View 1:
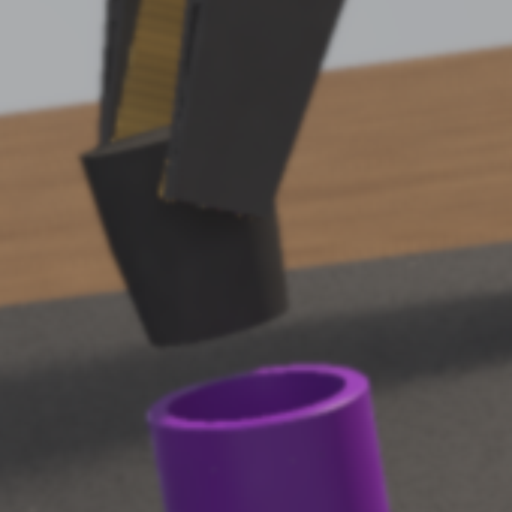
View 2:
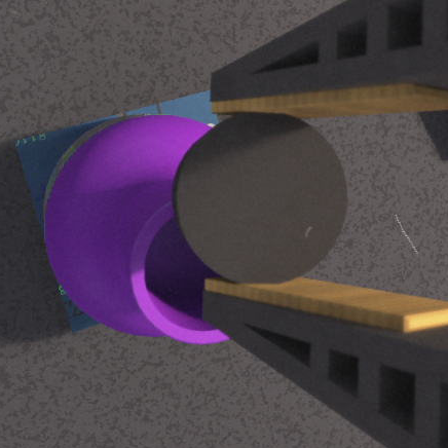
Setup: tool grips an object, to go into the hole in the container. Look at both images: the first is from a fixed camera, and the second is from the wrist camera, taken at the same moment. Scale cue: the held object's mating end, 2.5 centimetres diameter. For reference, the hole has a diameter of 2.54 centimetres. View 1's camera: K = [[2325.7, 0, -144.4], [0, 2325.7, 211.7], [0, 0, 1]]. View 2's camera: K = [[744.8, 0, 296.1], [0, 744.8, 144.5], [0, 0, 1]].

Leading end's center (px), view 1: [219, 325]
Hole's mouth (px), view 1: [255, 395]
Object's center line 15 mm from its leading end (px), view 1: [192, 227]
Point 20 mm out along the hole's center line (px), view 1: [231, 257]
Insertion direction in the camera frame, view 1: [0.19, 0.97, 0.14]
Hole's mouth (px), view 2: [208, 267]
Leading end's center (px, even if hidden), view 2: [230, 193]
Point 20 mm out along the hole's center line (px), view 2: [233, 290]
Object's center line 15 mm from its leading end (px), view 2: [245, 195]
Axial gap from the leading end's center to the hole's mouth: 7 mm
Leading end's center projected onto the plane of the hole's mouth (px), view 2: [220, 189]
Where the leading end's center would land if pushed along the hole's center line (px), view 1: [228, 374]

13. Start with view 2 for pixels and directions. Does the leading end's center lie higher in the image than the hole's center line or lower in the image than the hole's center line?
Higher

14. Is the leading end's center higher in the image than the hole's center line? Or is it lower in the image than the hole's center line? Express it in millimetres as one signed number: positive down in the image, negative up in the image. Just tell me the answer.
-16

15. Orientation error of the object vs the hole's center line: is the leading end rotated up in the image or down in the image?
Down

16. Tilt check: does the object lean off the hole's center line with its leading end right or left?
Right

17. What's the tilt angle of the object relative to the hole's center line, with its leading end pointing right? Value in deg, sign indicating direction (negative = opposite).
4

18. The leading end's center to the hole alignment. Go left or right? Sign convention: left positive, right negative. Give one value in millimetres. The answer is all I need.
3

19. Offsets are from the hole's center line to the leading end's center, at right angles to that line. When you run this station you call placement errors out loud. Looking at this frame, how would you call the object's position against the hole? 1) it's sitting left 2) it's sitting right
2
